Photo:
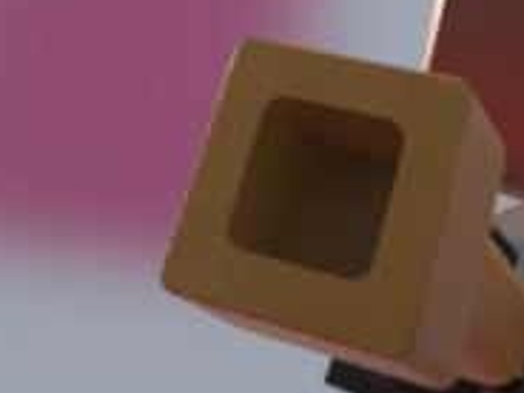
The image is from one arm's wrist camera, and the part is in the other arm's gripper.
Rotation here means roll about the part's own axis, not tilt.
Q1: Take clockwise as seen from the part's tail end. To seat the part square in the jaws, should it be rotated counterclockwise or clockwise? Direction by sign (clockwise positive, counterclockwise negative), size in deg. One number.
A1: -4
